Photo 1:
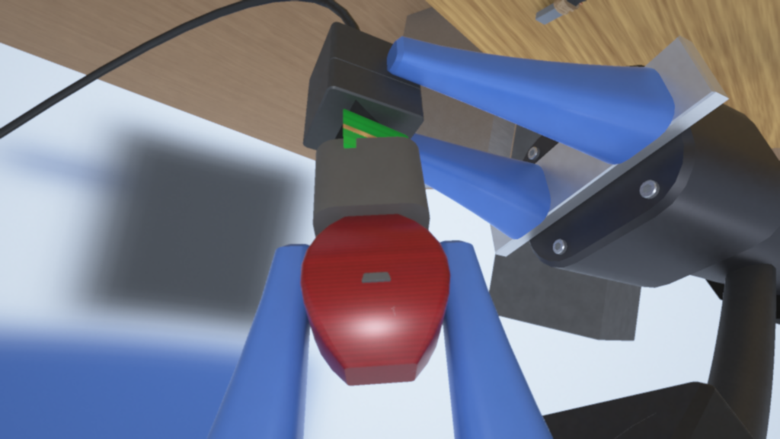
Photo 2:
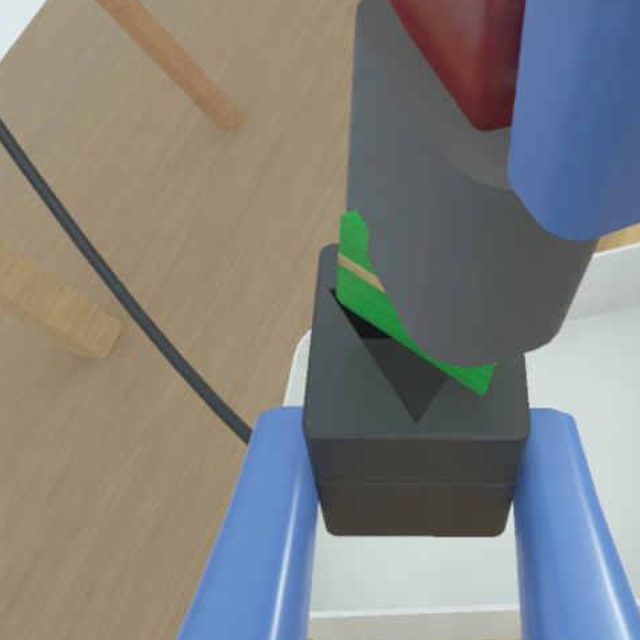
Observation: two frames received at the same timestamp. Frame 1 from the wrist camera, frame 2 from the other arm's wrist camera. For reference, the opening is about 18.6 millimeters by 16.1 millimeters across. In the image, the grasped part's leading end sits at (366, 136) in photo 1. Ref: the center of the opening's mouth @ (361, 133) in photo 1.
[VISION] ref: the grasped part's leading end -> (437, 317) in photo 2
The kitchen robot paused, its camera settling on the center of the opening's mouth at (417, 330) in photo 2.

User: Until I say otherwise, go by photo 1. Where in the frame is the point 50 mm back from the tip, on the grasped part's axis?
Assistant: (378, 335)
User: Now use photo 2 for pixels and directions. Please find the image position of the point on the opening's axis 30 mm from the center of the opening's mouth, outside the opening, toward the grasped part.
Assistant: (419, 65)
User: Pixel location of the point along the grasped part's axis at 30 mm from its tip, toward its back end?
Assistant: (500, 36)
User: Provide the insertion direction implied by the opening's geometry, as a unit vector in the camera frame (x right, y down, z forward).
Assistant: [-0.02, 0.57, 0.82]
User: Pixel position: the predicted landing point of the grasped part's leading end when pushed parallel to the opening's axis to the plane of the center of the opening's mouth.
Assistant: (437, 333)
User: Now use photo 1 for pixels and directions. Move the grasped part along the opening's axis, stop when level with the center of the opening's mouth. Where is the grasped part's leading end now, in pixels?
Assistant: (366, 128)
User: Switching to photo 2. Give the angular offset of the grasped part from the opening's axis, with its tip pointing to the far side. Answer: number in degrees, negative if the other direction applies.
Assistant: 0
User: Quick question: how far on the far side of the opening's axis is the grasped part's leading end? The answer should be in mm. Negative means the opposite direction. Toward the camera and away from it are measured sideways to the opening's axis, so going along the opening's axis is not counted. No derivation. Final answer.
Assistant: -0.3
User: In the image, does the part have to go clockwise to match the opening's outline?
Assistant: Yes.
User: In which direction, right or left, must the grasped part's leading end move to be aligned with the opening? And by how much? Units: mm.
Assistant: left, 2.0 mm
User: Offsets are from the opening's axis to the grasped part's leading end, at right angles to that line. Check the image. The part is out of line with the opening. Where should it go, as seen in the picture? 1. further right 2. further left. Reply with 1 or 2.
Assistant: 2
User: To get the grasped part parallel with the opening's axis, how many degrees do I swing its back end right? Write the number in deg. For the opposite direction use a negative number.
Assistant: -6
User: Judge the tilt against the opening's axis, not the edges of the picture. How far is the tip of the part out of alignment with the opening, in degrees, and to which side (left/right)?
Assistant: 6 degrees, left
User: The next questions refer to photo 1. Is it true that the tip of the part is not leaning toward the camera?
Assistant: Yes
